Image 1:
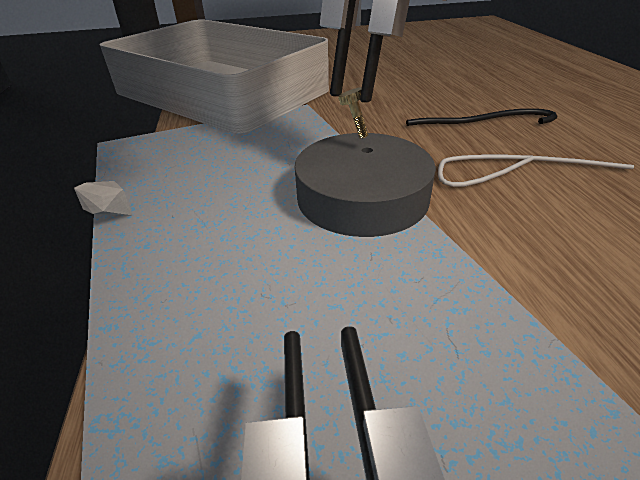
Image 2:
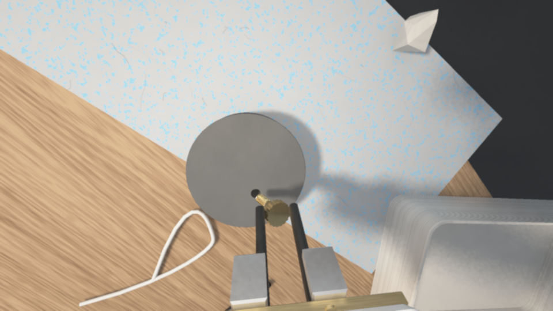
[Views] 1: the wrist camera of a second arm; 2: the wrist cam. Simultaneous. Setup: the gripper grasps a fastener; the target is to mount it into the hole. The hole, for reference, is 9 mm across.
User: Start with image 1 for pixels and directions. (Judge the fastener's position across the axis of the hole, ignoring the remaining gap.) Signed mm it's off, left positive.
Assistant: 3.1 mm
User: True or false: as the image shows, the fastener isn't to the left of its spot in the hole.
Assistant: False
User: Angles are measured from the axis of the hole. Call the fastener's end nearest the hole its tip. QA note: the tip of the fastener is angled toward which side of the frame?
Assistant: Right
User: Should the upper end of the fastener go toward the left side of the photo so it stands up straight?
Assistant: No
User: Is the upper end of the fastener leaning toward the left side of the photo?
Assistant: Yes
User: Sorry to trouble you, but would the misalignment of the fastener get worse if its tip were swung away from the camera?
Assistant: No
